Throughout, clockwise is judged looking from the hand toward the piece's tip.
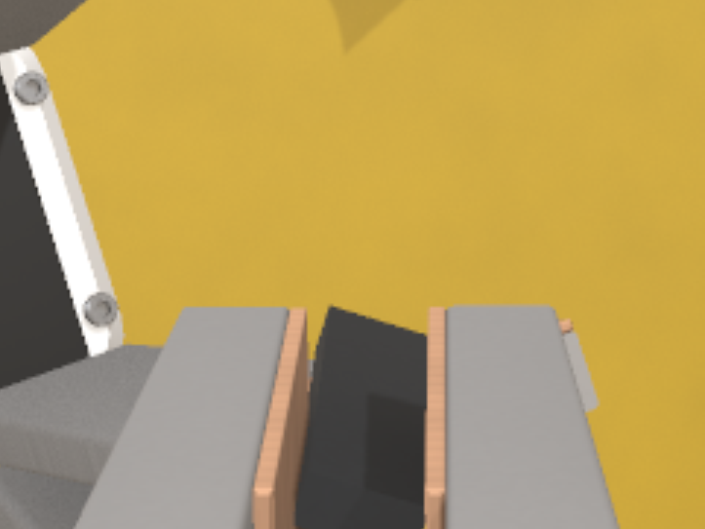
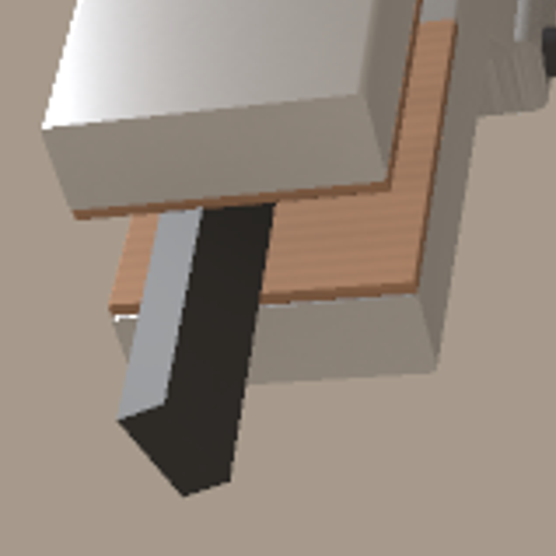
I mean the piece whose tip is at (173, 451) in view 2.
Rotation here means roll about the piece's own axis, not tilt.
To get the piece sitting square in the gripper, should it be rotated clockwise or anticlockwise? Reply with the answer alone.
anticlockwise
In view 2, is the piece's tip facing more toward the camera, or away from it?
toward
